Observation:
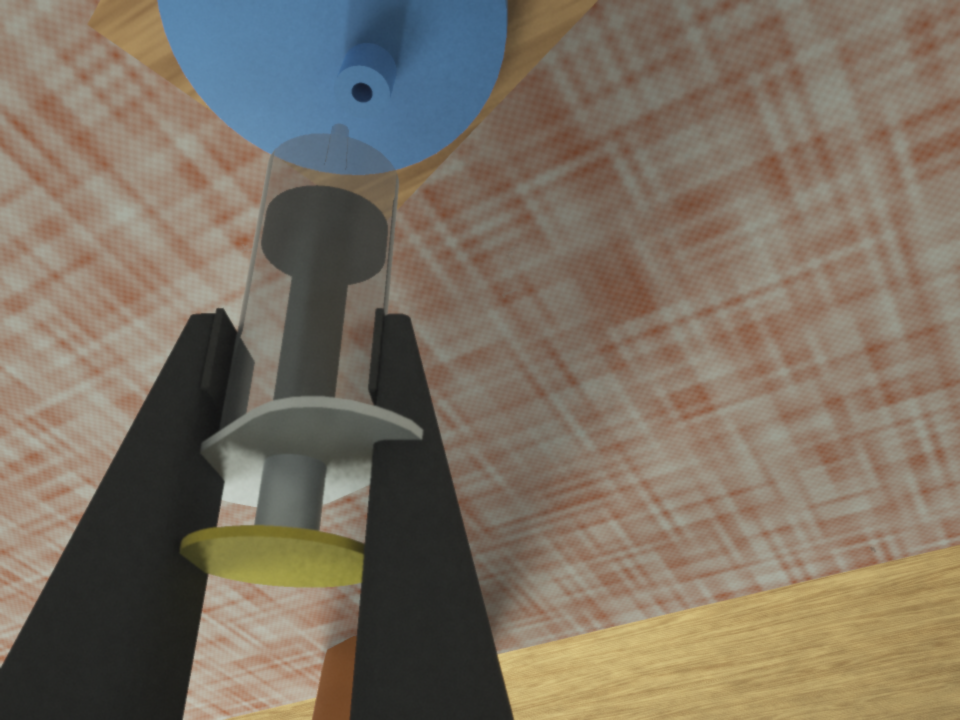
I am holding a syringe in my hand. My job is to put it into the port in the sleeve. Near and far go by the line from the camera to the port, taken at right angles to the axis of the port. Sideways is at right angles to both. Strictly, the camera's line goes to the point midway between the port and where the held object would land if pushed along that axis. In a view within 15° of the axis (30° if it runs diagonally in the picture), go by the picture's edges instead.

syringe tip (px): x=340, y=129
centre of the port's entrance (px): x=362, y=92
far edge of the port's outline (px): x=358, y=101
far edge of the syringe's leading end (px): x=338, y=134
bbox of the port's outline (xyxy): [351, 82, 372, 102]
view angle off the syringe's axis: 48.3°
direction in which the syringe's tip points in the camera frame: [0.03, -0.88, 0.47]
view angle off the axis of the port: 28.2°
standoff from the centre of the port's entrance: 17.2 mm
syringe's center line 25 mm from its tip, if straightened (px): x=314, y=203
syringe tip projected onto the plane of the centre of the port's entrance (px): x=354, y=87
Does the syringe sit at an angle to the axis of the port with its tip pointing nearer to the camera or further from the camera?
nearer
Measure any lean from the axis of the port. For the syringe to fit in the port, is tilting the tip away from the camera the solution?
Yes
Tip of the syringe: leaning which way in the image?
Left
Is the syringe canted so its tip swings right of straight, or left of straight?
Left
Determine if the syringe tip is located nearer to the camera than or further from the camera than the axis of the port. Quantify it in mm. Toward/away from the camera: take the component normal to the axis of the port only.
0.5 mm nearer
